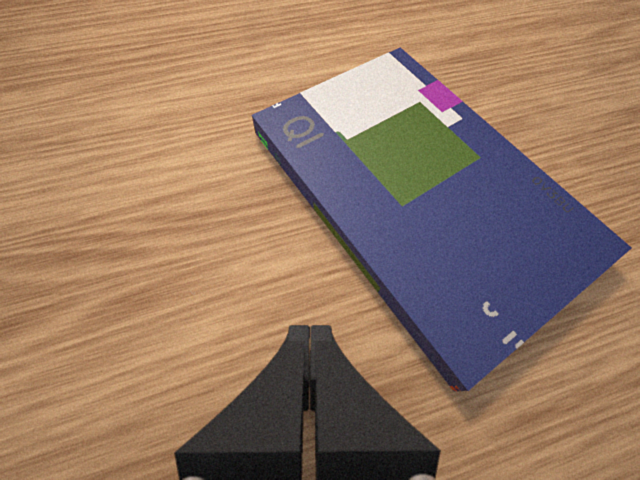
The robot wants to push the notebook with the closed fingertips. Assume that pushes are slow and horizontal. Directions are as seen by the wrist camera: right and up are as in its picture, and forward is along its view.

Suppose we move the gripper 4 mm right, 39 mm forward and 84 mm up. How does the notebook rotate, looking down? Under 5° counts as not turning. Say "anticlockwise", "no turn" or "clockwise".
clockwise
